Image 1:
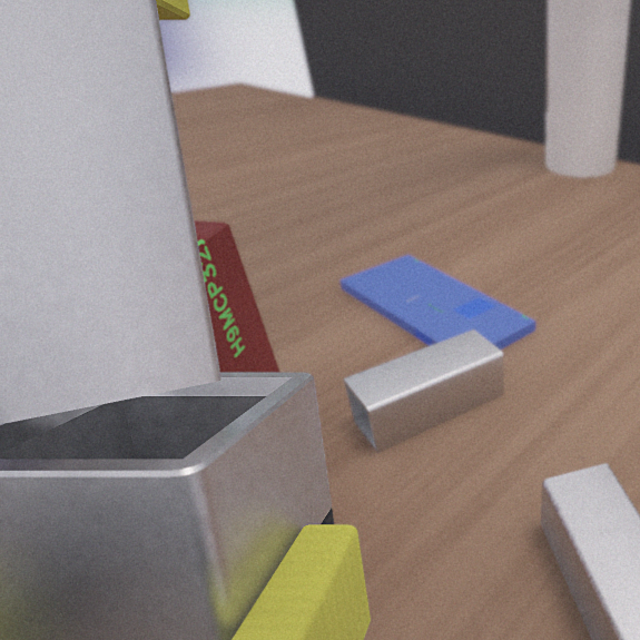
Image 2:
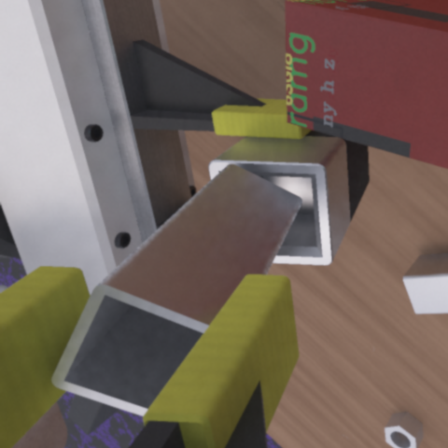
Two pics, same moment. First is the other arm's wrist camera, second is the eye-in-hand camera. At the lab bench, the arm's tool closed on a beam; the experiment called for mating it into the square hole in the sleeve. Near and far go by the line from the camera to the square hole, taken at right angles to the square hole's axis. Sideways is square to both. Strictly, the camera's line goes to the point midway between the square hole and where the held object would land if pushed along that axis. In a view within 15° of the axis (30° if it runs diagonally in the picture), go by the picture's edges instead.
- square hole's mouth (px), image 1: (141, 410)
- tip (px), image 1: (82, 392)
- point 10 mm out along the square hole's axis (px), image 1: (119, 326)
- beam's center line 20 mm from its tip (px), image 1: (37, 196)
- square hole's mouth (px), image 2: (272, 215)
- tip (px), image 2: (250, 212)
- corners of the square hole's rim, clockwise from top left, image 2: (227, 178), (308, 181), (315, 251), (238, 248)
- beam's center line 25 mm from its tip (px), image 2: (211, 266)
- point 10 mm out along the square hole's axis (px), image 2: (256, 235)
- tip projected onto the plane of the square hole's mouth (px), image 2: (256, 205)
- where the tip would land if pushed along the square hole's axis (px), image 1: (91, 424)
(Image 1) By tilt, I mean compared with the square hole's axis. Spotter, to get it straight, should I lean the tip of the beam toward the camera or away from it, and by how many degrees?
Away from the camera, 7°
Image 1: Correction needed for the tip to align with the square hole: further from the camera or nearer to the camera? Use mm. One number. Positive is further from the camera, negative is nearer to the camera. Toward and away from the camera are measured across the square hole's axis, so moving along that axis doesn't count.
1
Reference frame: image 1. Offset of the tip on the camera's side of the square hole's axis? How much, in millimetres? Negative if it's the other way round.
1
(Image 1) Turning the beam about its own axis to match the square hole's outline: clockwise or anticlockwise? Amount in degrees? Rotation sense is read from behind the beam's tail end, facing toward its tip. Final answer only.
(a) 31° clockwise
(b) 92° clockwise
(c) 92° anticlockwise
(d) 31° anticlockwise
d
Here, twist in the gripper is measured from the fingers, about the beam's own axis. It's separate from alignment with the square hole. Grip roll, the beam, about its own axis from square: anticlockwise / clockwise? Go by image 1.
clockwise
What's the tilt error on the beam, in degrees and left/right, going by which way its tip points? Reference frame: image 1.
2° left
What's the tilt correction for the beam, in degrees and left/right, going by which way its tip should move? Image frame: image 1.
2° right
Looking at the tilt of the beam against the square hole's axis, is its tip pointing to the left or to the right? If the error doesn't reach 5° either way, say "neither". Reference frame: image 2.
neither
